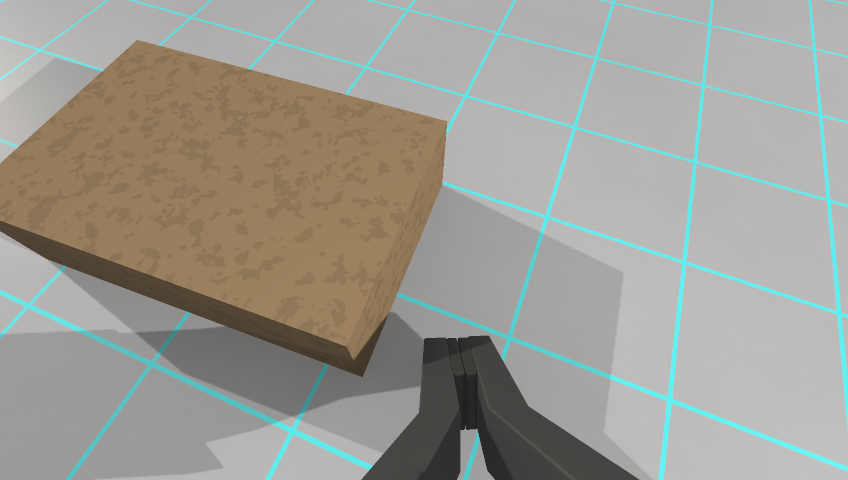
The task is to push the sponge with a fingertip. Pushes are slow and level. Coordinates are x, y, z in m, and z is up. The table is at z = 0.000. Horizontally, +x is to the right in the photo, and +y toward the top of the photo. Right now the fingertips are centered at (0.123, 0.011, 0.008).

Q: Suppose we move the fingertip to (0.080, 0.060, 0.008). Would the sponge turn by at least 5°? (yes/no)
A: yes

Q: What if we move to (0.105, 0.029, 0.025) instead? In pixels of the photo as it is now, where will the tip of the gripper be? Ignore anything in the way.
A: (376, 258)

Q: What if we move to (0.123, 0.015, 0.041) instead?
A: (469, 289)

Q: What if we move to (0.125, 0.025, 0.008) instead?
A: (464, 304)
